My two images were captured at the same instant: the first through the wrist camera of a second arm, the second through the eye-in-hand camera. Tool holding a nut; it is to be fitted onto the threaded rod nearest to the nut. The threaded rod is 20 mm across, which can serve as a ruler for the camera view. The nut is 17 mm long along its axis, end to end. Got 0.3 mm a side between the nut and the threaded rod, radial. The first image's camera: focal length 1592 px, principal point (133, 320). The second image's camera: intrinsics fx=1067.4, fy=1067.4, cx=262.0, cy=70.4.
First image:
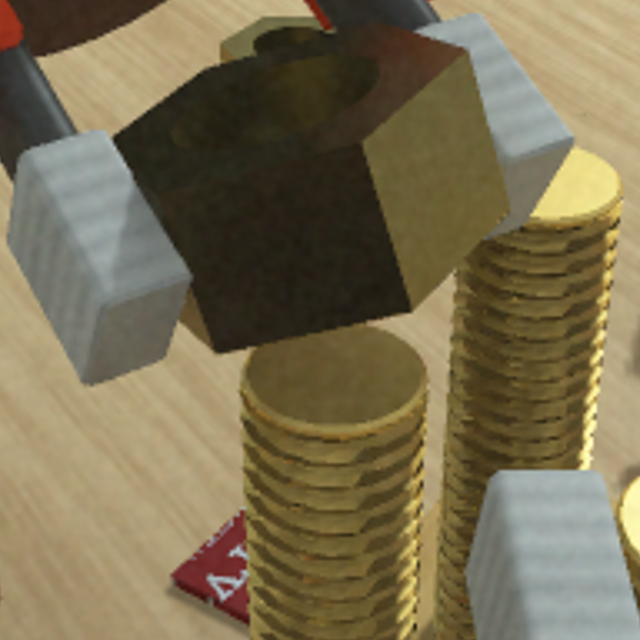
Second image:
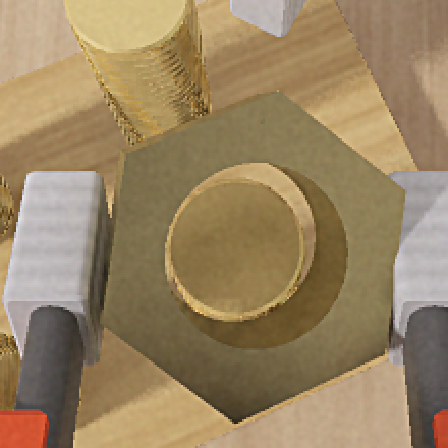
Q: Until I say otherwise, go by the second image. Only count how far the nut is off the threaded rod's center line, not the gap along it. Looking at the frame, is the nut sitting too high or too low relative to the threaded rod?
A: Too low
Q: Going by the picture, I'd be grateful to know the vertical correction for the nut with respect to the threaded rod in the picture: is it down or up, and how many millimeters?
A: Up, 1.1 mm
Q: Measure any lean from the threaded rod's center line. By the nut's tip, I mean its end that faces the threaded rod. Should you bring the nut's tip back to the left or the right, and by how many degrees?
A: The right, 10°
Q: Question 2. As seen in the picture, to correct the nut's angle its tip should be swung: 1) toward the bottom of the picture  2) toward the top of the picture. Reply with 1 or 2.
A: 1
